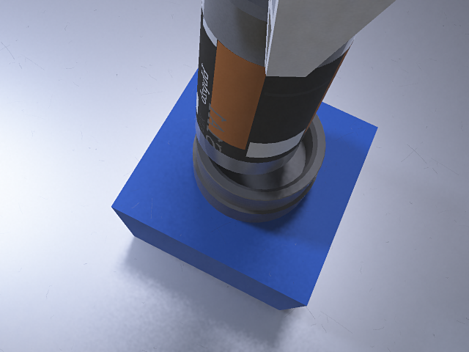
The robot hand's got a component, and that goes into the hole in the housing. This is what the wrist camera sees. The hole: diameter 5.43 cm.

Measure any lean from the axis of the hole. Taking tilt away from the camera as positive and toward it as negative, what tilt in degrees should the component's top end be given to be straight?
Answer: -6°
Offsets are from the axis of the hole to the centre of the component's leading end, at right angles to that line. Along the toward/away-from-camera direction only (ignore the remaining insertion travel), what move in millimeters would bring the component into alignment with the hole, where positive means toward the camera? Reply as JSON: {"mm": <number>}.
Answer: {"mm": -2.9}
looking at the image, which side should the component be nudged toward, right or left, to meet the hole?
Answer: right
